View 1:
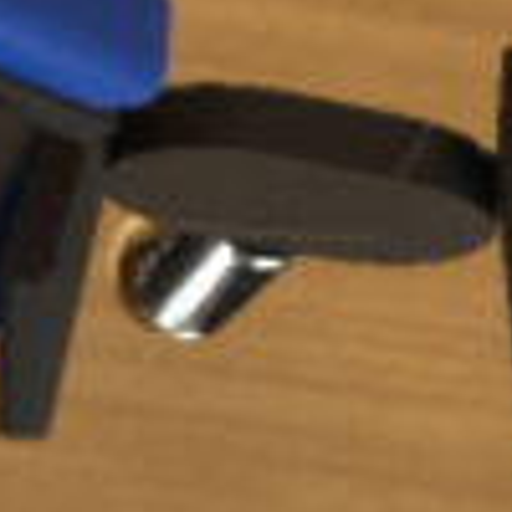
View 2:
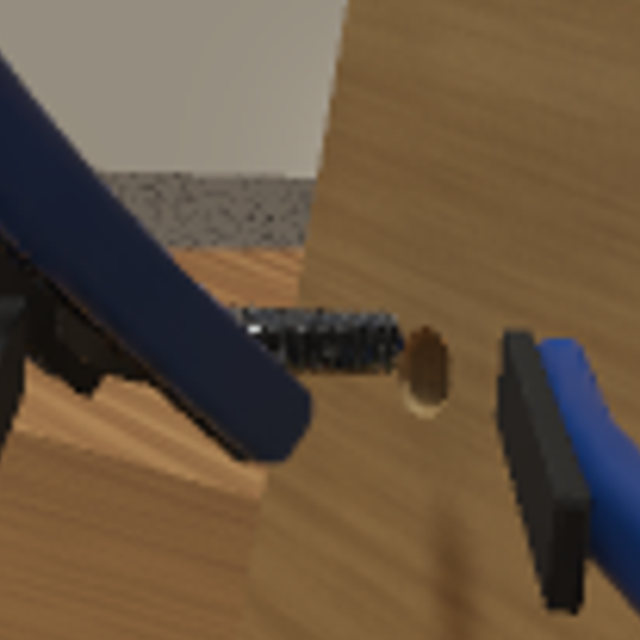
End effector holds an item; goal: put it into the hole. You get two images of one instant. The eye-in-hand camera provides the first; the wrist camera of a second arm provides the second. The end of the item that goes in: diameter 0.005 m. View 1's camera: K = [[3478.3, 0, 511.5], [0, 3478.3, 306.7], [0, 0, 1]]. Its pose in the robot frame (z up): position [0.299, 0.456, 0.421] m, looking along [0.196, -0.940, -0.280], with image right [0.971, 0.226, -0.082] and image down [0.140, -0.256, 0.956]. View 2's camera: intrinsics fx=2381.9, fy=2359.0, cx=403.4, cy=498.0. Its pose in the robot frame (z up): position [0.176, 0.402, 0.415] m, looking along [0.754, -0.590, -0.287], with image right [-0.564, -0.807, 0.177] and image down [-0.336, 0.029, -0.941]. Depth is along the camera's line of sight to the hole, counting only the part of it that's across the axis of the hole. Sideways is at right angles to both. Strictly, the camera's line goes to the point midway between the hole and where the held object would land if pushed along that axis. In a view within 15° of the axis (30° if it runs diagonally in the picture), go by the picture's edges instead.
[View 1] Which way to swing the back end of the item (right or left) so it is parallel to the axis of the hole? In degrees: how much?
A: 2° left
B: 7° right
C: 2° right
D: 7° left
D

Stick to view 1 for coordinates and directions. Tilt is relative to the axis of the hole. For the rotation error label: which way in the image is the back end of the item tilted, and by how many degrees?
Right, 7°

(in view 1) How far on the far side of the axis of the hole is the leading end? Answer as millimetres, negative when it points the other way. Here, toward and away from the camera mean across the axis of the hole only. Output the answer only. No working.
-2.1

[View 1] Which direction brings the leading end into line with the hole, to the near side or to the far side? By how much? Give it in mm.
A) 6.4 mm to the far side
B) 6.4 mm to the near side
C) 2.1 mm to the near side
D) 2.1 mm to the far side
D

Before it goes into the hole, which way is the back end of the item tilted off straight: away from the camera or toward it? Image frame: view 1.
The back end is tilted 4° away from the camera.

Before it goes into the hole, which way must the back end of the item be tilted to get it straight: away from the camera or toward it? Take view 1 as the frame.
The back end must be tilted 4° toward the camera.
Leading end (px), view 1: (184, 291)
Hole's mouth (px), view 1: (177, 268)
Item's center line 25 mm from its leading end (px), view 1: (345, 135)
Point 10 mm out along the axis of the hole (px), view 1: (206, 211)
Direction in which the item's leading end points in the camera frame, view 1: [-0.35, 0.25, 0.90]
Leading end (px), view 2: (388, 343)
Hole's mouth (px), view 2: (424, 372)
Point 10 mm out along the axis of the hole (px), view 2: (316, 371)
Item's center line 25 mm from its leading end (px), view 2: (76, 333)
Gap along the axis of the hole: 3.8 mm
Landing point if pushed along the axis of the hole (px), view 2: (429, 344)
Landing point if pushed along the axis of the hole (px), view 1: (173, 312)

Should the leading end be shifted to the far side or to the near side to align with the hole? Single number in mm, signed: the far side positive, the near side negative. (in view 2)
+0.6
